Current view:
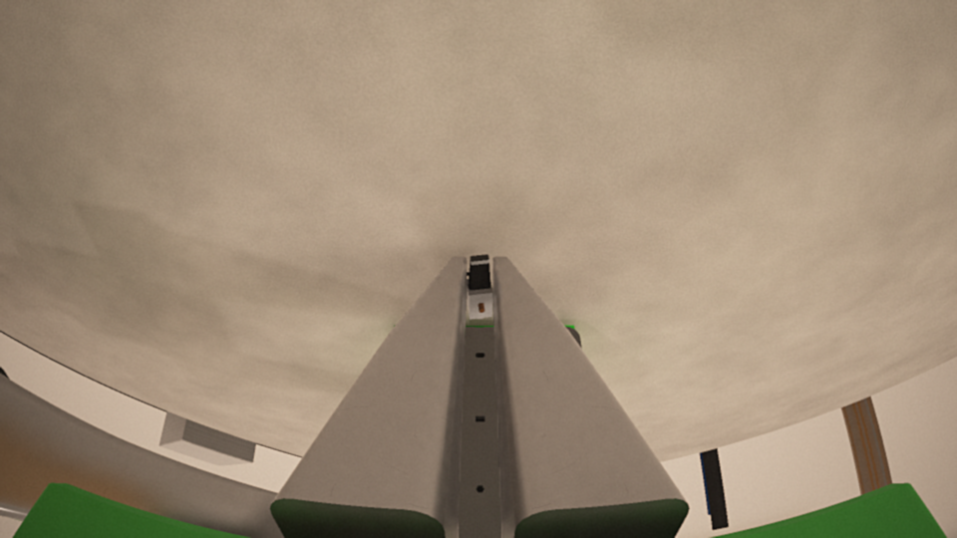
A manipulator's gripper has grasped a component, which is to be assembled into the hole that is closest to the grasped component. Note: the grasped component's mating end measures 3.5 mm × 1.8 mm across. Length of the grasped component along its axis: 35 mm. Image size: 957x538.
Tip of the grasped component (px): [479, 316]
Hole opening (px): [480, 355]
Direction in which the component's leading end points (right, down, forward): [0.00, 0.58, 0.81]
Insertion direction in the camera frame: [0.00, 0.58, 0.82]
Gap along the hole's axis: 27.0 mm
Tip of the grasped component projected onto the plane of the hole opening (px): [479, 348]

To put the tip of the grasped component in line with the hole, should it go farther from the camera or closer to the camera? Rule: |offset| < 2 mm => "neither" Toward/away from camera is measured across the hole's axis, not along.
Closer

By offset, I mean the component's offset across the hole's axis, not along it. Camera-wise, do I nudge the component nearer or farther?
nearer

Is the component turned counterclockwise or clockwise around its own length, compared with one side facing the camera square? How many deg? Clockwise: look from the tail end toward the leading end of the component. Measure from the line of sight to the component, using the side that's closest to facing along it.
Hard to tell from this view: somewhere between 3 degrees clockwise and 27 degrees counterclockwise. I'd look again from closer, or from another side.

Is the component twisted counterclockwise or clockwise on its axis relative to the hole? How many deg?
Hard to tell from this view: probably between 9 degrees clockwise and 22 degrees counterclockwise. I'd look again from closer, or from another side.

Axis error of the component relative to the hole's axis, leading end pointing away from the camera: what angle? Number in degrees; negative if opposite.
-1

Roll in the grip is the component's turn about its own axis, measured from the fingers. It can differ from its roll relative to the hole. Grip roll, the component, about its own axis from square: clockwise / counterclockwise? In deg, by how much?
Hard to tell from this view: probably between 8 degrees clockwise and 22 degrees counterclockwise. I'd look again from closer, or from another side.
